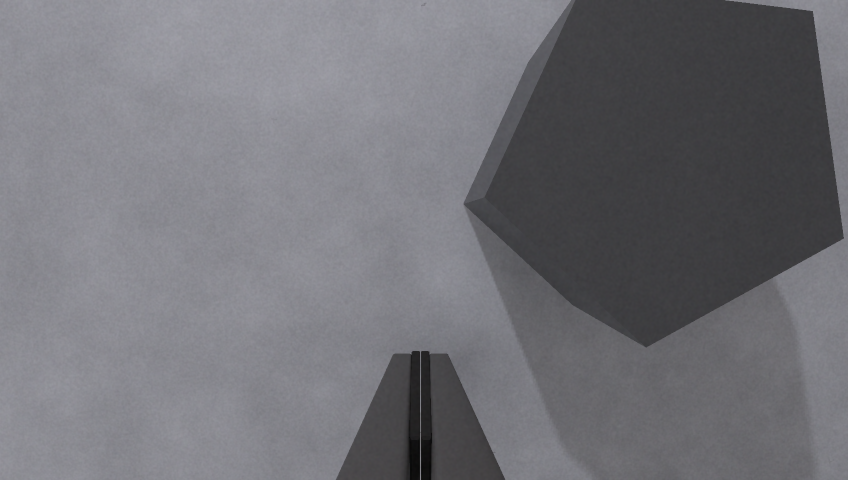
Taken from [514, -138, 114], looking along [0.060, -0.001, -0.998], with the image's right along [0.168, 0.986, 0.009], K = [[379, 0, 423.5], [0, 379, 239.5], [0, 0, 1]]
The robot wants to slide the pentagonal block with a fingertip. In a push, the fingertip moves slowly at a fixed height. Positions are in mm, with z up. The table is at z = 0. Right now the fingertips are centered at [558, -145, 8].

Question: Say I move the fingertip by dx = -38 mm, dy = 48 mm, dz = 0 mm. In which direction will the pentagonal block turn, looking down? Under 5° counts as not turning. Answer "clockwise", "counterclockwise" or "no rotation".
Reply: no rotation

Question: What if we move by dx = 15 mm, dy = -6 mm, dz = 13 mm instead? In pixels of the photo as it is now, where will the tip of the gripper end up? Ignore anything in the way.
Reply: [407, 455]

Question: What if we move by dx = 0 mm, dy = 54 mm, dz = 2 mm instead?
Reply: [611, 341]
